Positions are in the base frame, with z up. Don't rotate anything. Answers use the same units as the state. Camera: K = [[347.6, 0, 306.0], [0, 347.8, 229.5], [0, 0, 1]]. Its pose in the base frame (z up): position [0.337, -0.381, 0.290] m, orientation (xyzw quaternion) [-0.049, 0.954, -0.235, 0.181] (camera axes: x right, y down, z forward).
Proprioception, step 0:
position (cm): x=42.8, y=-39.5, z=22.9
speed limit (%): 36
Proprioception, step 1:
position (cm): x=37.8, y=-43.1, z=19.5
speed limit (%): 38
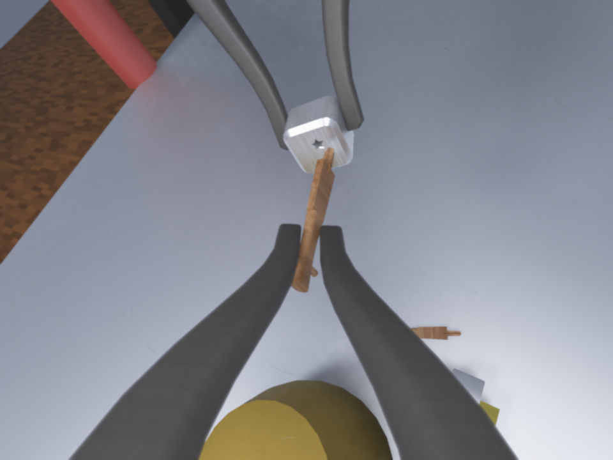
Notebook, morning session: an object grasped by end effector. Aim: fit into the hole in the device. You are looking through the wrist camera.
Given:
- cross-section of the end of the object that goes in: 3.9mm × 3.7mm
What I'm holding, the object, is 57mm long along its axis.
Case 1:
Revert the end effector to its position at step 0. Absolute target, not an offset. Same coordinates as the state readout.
x=42.8, y=-39.5, z=22.9

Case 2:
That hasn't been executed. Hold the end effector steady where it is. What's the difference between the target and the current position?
x=0.0, y=0.0, z=0.0

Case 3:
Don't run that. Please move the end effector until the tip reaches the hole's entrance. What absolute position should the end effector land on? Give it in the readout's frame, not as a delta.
x=38.4, y=-43.4, z=19.5
